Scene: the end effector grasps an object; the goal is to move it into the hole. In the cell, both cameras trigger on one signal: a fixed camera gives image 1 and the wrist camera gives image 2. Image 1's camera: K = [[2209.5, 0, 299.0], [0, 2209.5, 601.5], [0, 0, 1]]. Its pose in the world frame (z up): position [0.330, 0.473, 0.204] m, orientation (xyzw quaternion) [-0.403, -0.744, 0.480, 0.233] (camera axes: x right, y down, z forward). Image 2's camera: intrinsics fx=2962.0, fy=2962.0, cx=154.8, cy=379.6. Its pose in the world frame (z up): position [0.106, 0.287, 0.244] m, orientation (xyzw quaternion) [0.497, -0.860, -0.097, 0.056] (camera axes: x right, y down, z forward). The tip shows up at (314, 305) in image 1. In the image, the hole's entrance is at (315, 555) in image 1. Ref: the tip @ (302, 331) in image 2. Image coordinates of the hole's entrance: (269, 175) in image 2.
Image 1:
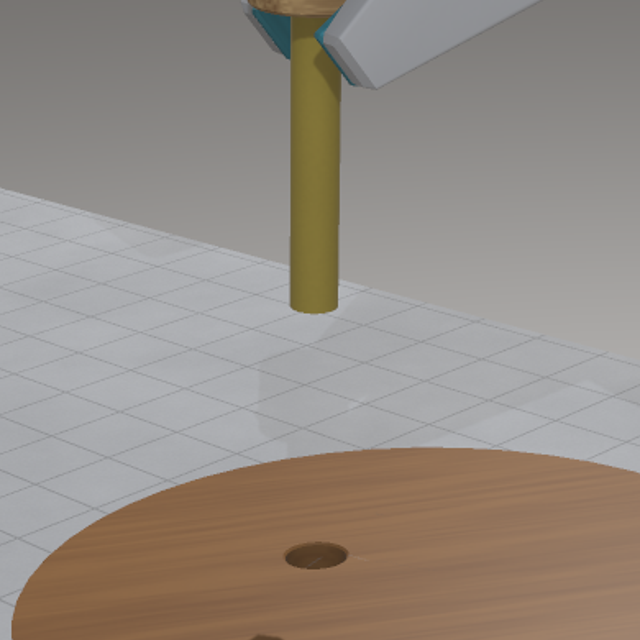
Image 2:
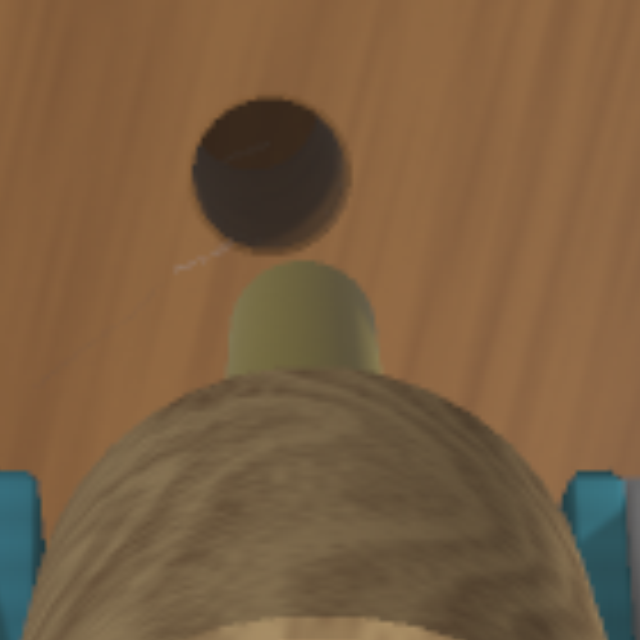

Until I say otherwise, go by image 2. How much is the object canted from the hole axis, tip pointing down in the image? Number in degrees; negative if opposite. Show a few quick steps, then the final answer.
Tip at (302, 331)
30 mm back along its center line: (307, 516)
If it were straight, that would be at (340, 494)
The difference has a component of 22.2 px down in the image
At about 25.14 px/mm, that's 22.2 / 25.14 = 0.9 mm
Its tail end leans asin(0.9 / 30) = 2° that way, so its tip points up in the image
Answer: -2
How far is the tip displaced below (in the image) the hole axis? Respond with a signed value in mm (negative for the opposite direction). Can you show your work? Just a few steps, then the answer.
Tip at (302, 331), hole at (269, 175)
Gap along the axis ≈ 39.5 mm
Pushed straight in, it lands at (271, 197)
Its miss has a component of 22.3 px down in the image
Scale that way ≈ 16.17 px/mm
Offset = 22.3 / 16.17 = 1.4 mm
Answer: 1.4
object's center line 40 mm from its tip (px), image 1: (316, 28)
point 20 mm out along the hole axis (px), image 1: (310, 433)
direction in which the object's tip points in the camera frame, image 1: [0.00, 0.89, 0.45]
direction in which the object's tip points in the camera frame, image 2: [0.04, -0.25, 0.97]
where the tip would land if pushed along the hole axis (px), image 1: (323, 553)
